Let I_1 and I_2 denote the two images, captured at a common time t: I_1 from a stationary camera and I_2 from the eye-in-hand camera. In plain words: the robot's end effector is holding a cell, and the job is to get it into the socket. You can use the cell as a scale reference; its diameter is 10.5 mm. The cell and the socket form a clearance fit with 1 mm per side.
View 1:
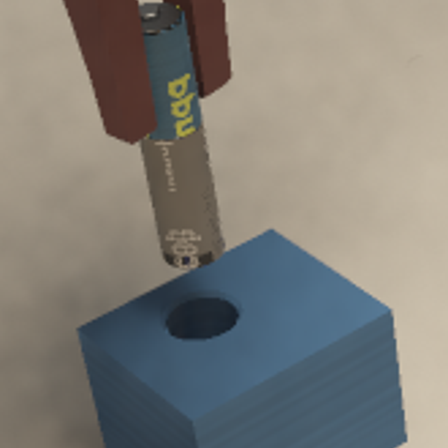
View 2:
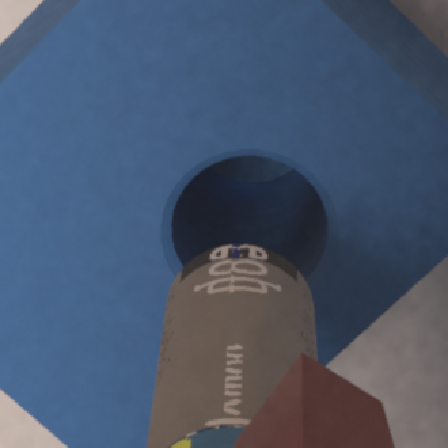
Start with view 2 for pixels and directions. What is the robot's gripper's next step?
It's lined up and straight, so guide it straight in.
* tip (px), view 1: (193, 252)
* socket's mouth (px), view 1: (201, 315)
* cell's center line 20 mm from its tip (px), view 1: (174, 150)
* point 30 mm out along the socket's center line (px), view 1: (173, 166)
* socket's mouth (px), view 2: (249, 233)
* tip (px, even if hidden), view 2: (239, 310)
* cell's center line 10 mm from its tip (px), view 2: (237, 378)
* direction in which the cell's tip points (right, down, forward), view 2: [0.03, -0.27, 0.96]
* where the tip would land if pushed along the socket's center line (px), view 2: (242, 239)
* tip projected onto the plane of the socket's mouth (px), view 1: (205, 313)
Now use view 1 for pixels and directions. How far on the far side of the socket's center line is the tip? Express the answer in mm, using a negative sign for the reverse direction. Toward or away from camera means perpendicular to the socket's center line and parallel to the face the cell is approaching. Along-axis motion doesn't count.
+0.3
